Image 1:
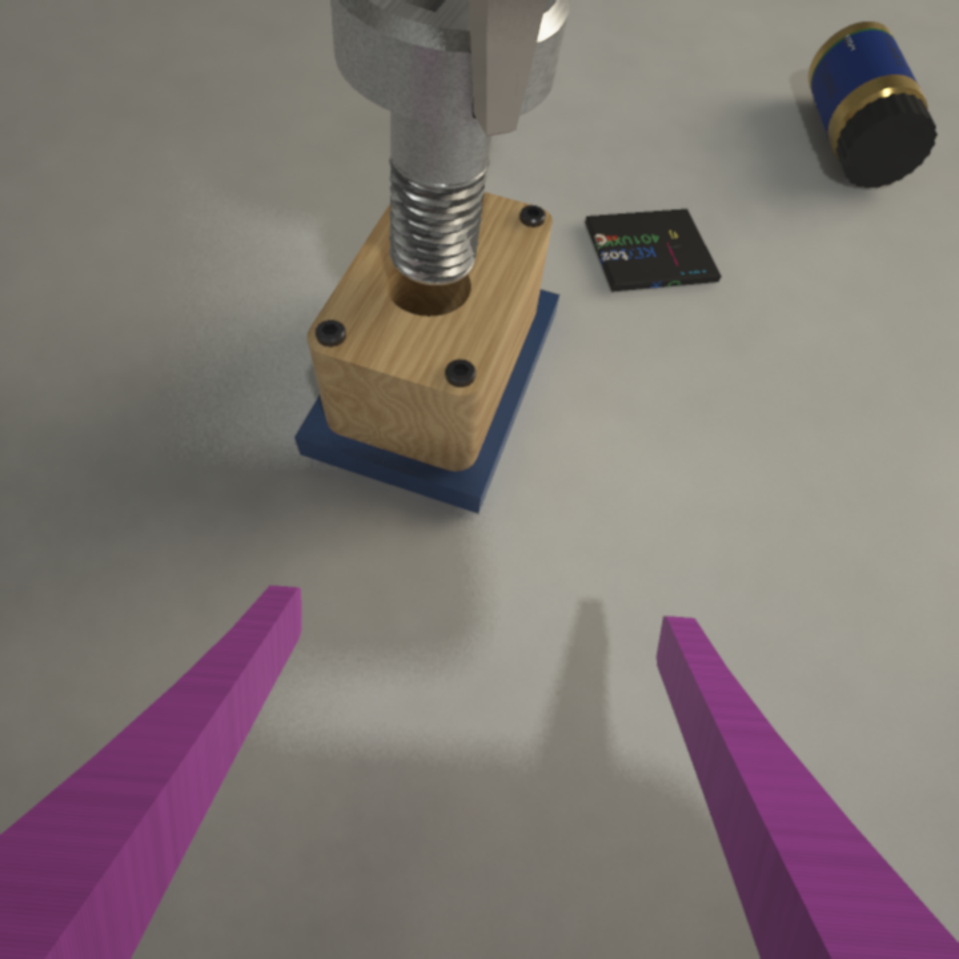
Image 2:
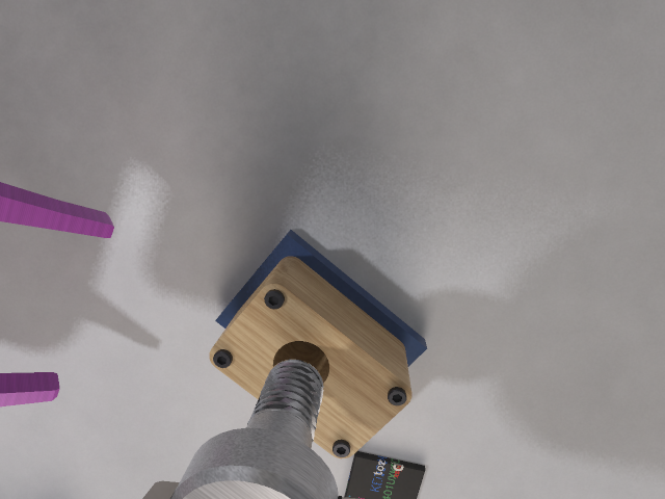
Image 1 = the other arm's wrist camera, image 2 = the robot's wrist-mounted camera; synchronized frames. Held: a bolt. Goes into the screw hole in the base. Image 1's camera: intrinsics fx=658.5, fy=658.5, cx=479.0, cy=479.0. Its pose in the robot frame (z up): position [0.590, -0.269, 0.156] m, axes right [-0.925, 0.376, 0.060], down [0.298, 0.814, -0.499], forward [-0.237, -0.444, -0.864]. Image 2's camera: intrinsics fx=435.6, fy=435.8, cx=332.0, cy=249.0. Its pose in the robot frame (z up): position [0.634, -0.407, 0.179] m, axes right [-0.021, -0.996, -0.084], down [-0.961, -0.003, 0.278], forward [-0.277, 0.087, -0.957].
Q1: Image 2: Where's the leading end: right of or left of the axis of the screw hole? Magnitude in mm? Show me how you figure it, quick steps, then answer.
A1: Leading end at (296, 382), screw hole at (301, 366)
Gap along the axis ≈ 8.8 mm
Pushed straight in, it lands at (300, 368)
Its miss has a component of 0.5 px left
Scale that way ≈ 2.77 px/mm
Offset = 0.5 / 2.77 = 0.2 mm
Answer: Left, 0.2 mm
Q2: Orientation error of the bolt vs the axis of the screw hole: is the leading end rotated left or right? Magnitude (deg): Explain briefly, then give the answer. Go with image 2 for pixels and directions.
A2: Leading end at (296, 382)
30 mm back along its center line: (275, 448)
If it were straight, that would be at (278, 444)
The difference has a component of 1.6 px left
At about 3.62 px/mm, that's 1.6 / 3.62 = 0.4 mm
Its back end leans asin(0.4 / 30) = 1° that way, so its leading end points right
Answer: Right, 1°
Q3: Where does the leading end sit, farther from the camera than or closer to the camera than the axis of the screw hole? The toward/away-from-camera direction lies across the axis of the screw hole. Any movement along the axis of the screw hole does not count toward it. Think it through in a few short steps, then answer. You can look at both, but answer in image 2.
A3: Image 2: leading end at (296, 382), screw hole at (301, 366)
Image 1: leading end at (432, 256), screw hole at (428, 284)
Let g be the gap along the axis, d the offset away from image 2's camera, and s the offset to the right in image 2
s ≈ -0.2 mm
In image 2 it looks 5.5 mm out along the axis: 0.54 g + 0.84 d = 5.5
In image 1 it looks 6.3 mm out along the axis: 0.72 g + 0.04 d + 0.69 s = 6.3
Solving: g = 8.9 mm, d = 0.8 mm
Answer: Farther
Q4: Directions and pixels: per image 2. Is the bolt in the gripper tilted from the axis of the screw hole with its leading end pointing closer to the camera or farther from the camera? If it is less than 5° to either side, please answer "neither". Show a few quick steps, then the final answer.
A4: Leading end at (296, 382)
30 mm back along its center line: (275, 448)
If it were straight, that would be at (278, 444)
The difference has a component of 4.8 px farther from the camera
At about 2.97 px/mm, that's 4.8 / 2.97 = 1.6 mm
Its back end leans asin(1.6 / 30) = 3° that way, so its leading end points closer to the camera
Answer: neither
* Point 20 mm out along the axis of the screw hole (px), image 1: (428, 214)
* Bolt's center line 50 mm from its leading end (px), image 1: (449, 18)
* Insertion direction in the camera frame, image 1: [-0.06, 0.50, 0.86]
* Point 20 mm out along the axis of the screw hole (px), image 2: (291, 400)
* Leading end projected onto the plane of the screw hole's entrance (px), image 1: (432, 285)
